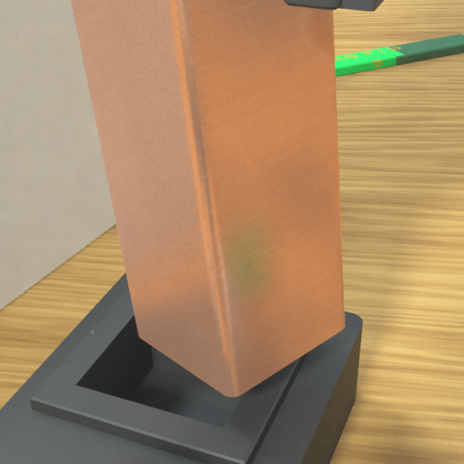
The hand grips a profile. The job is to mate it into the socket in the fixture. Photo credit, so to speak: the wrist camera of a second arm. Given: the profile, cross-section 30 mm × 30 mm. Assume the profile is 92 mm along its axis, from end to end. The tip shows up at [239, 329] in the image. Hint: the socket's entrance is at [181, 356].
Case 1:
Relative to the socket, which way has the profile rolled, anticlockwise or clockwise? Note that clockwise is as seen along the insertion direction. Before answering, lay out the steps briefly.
Across its tip, its midline runs from [179, 364] to [293, 297]
Matched to the socket, that would run from [209, 376] to [265, 289]
So it's rolled about 27° clockwise
=> Clockwise
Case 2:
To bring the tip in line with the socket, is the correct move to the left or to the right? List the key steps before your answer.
Tip at [239, 329], socket at [181, 356]
Gap along the axis ≈ 8.0 mm
Pushed straight in, it lands at [239, 361]
Its miss has a component of 57.9 px to the right
Scale that way ≈ 4.92 px/mm
Offset = 57.9 / 4.92 = 11.8 mm
=> Left
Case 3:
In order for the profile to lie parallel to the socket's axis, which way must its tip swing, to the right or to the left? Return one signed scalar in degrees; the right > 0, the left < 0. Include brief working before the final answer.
Tip at [239, 329]
50 mm back along its center line: [208, 81]
If it were straight, that would be at [235, 82]
The difference has a component of 26.6 px to the left
At about 6.17 px/mm, that's 26.6 / 6.17 = 4.3 mm
Its rear end leans asin(4.3 / 50) = 5° that way, so its tip points to the right
=> -5
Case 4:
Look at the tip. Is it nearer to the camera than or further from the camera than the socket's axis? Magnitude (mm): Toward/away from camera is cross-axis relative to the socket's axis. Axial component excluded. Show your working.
Tip at [239, 329], socket at [181, 356]
Gap along the axis ≈ 8.0 mm
Pushed straight in, it lands at [239, 361]
Its miss has a component of 6.8 px nearer to the camera
Scale that way ≈ 3.13 px/mm
Offset = 6.8 / 3.13 = 2.2 mm
=> Nearer, 2.2 mm
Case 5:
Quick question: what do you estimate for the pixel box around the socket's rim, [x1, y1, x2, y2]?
[75, 299, 280, 428]
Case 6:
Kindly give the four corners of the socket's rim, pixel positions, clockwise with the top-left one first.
[147, 299], [280, 329], [224, 428], [75, 385]
